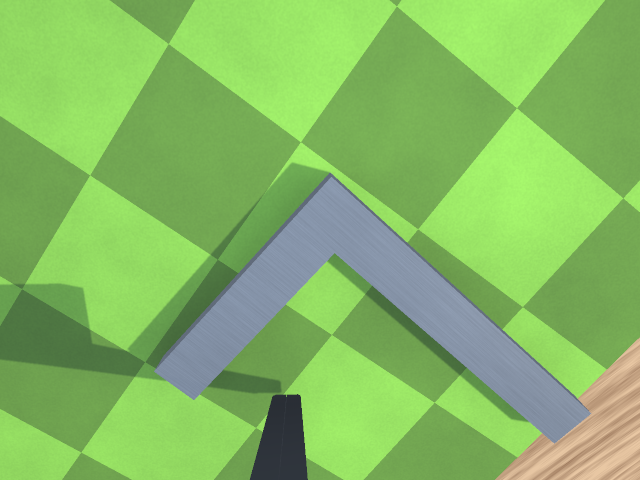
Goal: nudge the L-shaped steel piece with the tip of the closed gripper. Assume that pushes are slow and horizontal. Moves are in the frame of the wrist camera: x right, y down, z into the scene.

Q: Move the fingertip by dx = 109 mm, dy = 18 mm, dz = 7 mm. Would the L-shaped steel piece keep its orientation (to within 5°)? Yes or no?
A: Yes

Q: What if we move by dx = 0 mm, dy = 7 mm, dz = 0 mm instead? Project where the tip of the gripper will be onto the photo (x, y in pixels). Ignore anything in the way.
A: (287, 420)
